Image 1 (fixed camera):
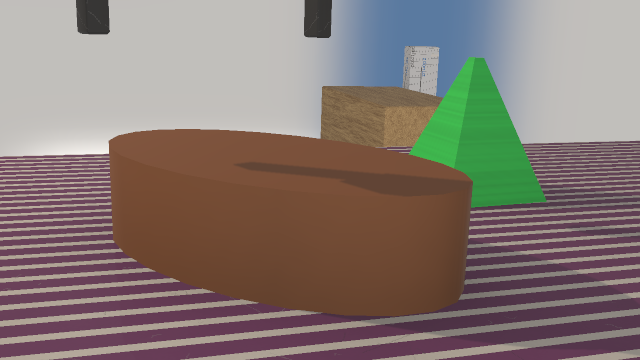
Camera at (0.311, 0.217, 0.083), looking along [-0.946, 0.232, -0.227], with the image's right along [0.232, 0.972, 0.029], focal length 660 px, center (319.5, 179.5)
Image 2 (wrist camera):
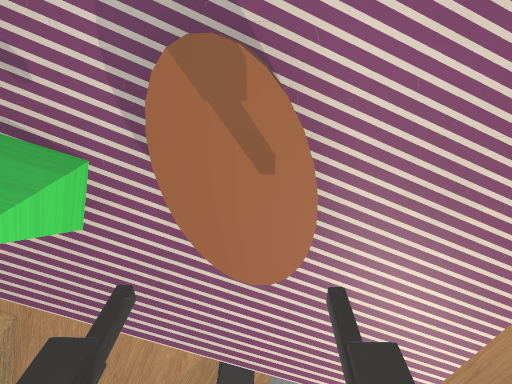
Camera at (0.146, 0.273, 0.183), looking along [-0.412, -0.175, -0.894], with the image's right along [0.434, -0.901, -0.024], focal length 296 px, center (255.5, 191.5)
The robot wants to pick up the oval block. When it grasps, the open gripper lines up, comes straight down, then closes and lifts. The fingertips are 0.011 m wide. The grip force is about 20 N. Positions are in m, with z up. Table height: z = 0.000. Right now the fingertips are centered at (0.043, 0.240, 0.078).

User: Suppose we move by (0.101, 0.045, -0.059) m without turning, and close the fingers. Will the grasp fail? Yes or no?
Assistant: Yes
